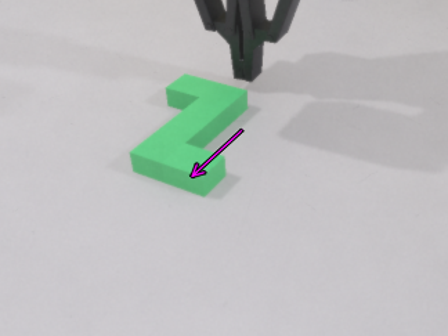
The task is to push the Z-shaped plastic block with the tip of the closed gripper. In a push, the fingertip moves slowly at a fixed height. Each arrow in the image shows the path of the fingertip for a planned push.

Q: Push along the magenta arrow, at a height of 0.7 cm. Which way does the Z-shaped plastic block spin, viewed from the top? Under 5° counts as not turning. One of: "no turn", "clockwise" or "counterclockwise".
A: clockwise
